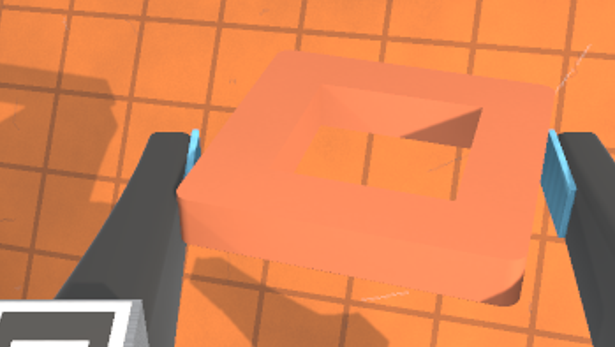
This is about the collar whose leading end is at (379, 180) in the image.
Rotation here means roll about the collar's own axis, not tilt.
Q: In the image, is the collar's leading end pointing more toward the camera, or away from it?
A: Away
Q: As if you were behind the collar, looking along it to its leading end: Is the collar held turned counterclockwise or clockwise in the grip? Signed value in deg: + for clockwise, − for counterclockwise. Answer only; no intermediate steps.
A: +17
